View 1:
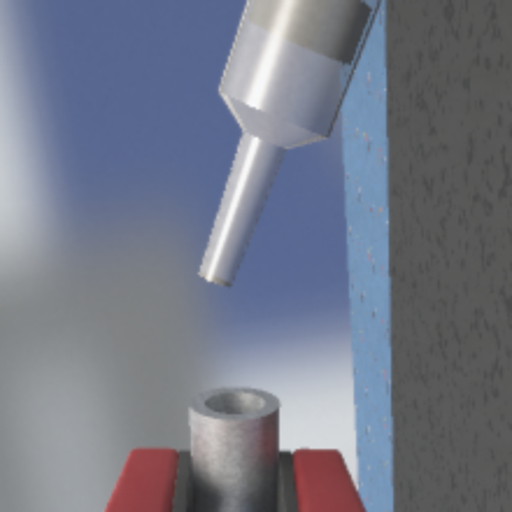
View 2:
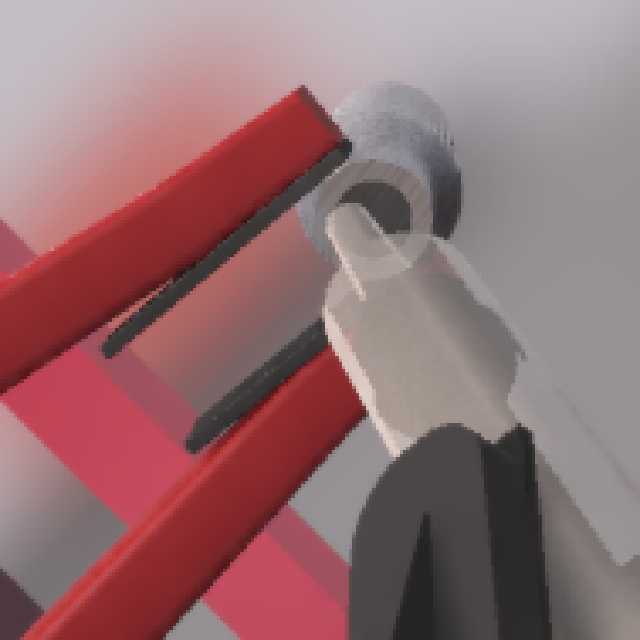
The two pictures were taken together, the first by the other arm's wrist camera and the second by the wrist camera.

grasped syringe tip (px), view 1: (215, 279)
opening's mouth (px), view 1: (234, 402)
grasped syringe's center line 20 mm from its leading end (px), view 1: (271, 121)
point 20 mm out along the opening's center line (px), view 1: (233, 258)
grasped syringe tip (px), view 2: (348, 224)
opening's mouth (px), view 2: (373, 219)
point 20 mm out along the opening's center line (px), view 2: (368, 242)
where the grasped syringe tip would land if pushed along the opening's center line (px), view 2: (354, 206)
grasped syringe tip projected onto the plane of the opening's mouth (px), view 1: (217, 404)
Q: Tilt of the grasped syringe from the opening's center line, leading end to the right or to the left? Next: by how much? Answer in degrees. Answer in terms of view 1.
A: left, 21°
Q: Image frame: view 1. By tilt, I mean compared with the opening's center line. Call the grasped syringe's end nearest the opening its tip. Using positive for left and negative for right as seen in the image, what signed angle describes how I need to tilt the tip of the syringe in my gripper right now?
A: -21°
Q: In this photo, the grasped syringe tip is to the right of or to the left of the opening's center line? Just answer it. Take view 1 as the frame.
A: left
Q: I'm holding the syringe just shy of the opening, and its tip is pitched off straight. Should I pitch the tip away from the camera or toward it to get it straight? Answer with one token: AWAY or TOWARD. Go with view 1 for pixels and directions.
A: AWAY
